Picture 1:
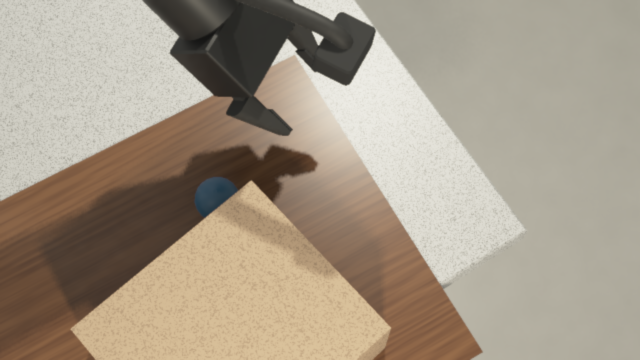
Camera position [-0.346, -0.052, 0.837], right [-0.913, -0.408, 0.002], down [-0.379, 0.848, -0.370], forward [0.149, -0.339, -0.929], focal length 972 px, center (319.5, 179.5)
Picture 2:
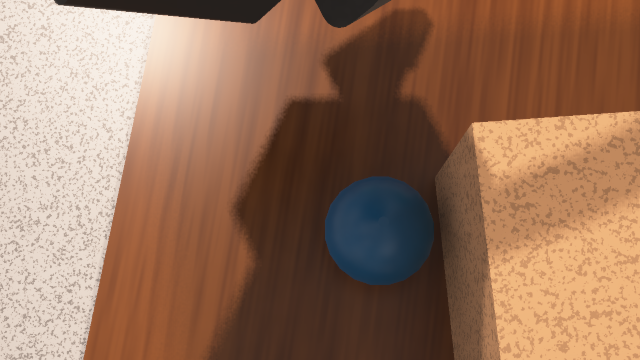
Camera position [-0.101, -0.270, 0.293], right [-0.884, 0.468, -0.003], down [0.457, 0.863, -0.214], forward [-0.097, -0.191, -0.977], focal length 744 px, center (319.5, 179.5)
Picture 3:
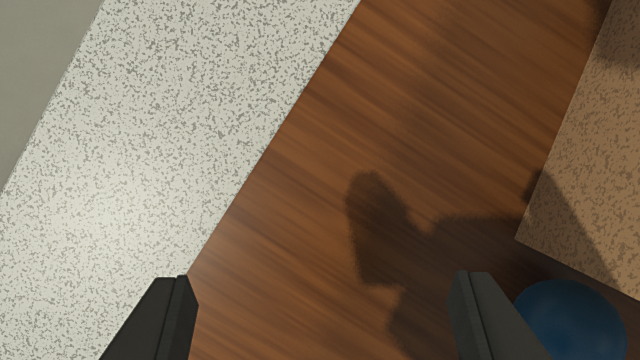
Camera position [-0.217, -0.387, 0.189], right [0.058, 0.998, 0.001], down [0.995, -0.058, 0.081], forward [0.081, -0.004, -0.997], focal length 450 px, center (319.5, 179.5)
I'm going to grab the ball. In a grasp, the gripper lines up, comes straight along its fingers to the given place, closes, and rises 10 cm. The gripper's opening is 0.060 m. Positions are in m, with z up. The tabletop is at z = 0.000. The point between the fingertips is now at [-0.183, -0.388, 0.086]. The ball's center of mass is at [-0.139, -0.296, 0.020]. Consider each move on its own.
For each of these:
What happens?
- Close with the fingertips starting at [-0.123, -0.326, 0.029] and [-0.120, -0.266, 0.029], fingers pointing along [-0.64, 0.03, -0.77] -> It slips out as the fingers close.
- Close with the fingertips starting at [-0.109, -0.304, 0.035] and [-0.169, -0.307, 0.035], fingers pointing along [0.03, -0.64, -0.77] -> A finger hits the box on the way in.
